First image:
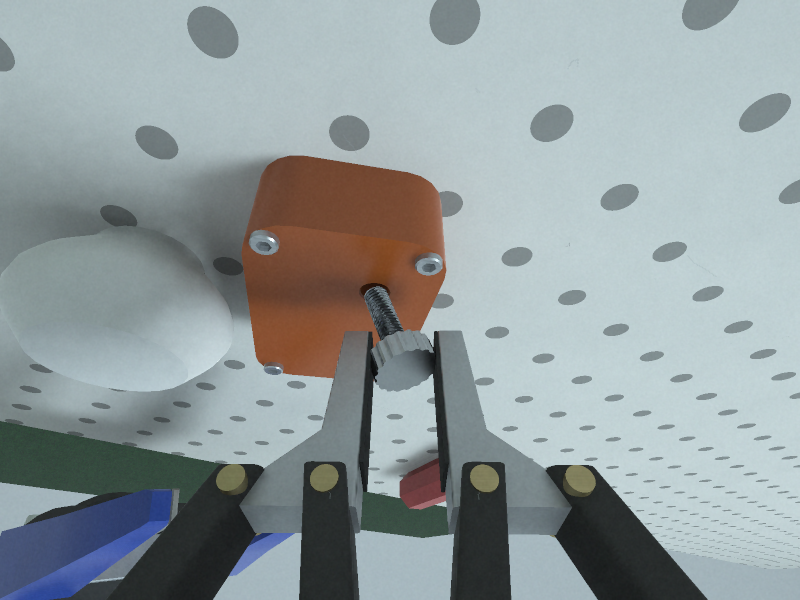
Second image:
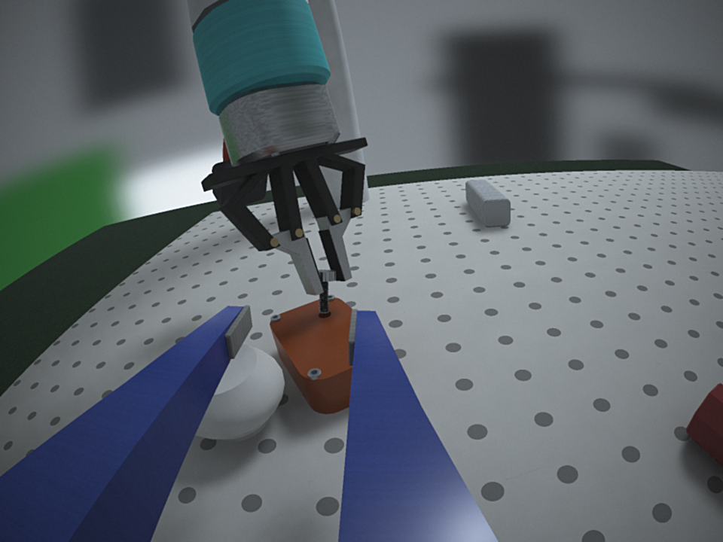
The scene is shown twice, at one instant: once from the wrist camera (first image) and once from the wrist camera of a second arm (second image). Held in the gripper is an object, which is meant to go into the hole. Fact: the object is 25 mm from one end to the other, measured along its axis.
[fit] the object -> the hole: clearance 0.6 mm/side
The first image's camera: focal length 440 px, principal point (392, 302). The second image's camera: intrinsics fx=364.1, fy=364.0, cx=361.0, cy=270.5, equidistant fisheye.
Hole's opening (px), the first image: (374, 292)
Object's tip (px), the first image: (375, 294)
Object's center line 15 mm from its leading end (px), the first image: (393, 338)
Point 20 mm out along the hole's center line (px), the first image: (371, 363)
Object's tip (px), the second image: (323, 312)
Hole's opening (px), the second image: (324, 314)
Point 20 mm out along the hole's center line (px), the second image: (318, 284)
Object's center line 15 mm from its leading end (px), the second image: (323, 287)
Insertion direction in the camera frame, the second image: [0.14, 0.90, 0.41]
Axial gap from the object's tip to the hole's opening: 1.1 mm
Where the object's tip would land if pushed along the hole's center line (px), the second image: (324, 313)
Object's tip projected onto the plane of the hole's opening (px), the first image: (375, 290)
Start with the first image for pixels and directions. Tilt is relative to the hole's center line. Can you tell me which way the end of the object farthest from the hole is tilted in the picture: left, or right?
Right
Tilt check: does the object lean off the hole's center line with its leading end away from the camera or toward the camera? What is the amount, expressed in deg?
Away, 10.7°
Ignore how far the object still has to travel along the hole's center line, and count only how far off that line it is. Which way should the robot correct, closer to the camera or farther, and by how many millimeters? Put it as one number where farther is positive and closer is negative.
+0.7 mm
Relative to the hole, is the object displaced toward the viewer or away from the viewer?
Toward the viewer
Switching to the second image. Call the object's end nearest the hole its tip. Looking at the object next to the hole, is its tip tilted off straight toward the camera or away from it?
Its tip is tilted off toward the camera.
